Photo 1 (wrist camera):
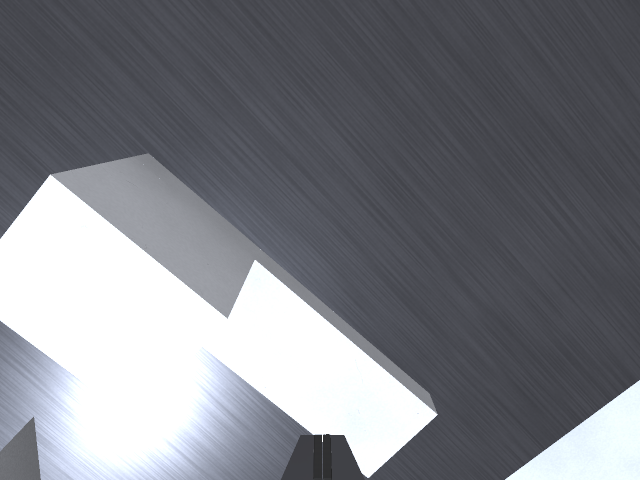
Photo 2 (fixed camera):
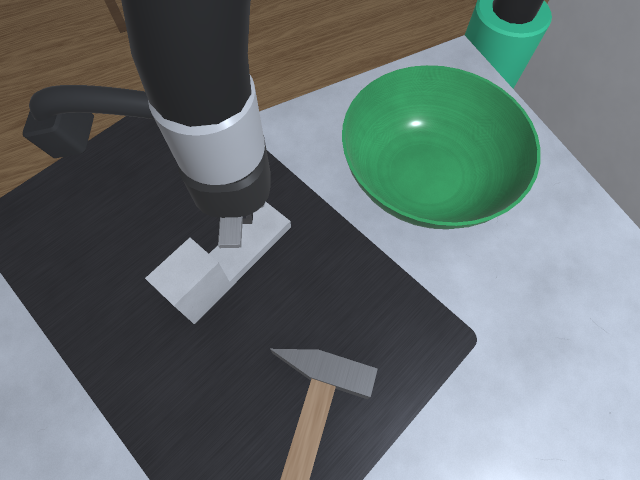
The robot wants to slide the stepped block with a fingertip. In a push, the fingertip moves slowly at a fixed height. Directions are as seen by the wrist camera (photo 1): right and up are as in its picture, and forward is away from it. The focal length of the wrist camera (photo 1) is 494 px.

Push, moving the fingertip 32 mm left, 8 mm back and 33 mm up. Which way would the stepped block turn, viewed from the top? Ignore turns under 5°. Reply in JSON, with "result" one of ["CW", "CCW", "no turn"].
{"result": "no turn"}

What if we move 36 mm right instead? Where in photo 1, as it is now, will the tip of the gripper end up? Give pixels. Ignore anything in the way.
(467, 458)

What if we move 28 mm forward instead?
(322, 418)

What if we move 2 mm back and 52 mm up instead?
(322, 247)

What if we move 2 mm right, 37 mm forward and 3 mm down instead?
(327, 417)

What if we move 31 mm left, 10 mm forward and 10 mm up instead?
(207, 405)
